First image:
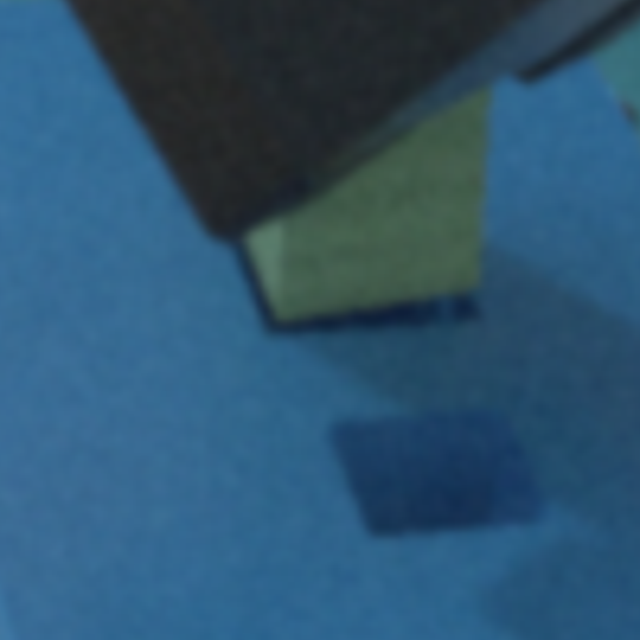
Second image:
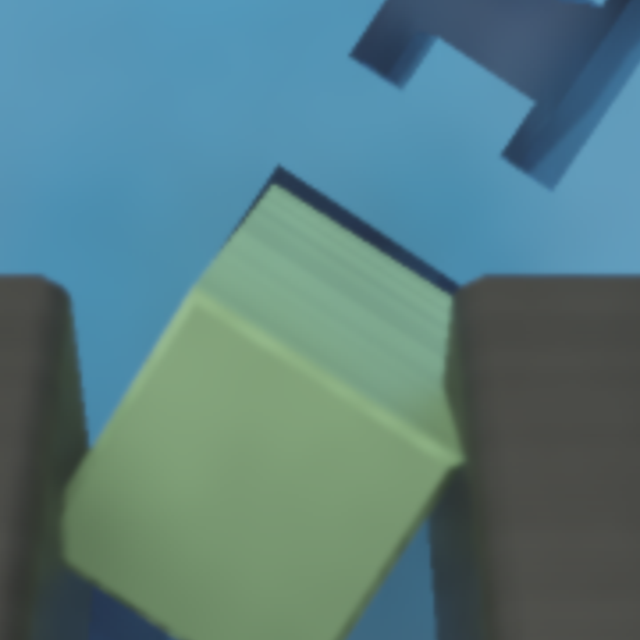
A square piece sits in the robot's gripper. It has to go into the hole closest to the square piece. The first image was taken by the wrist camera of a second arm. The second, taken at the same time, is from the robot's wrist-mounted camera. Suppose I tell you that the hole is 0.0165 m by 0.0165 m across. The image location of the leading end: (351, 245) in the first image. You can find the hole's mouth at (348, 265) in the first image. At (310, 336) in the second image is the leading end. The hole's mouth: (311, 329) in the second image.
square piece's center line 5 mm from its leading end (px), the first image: (353, 193)
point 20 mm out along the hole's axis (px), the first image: (372, 36)
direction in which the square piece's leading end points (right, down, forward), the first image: [0.01, 0.82, 0.58]
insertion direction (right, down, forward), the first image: [-0.05, 0.87, 0.50]
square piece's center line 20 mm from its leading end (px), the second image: (277, 420)
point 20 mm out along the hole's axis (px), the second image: (317, 402)
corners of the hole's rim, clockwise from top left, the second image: (278, 163), (477, 296), (343, 493), (144, 362)
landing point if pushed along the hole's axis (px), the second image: (310, 331)
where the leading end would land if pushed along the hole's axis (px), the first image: (348, 266)
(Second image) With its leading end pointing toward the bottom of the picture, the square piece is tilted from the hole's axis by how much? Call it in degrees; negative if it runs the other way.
-1
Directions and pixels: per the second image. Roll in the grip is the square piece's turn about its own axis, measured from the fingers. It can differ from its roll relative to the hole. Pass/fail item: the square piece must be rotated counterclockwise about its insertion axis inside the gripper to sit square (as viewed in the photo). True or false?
True
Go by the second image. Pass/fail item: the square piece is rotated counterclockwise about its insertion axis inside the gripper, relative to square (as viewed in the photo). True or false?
False
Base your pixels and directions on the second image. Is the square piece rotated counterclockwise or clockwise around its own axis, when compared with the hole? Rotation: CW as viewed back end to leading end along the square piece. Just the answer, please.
counterclockwise
